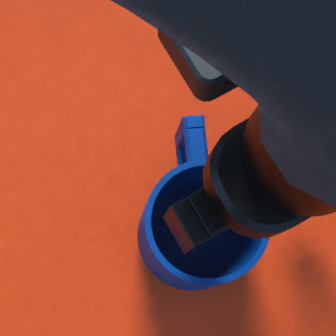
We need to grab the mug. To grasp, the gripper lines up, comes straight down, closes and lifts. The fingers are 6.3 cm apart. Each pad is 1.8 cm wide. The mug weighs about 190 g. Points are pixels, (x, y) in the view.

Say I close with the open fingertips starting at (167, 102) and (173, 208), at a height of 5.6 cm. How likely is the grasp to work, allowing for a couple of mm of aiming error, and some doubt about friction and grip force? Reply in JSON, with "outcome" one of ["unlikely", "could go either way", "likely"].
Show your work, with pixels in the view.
Way in: clear.
The fingers overlap it by 3.5 cm from their tips.
Width at the pads: 4.0 cm
Once gripped, the pads press on it about 10° from head-on.
Weight: about 190 g
Center of mass: (196, 219), 3.0 cm horizontally from the middle of where it's gripped
The pads can hold that.
Answer: {"outcome": "likely"}
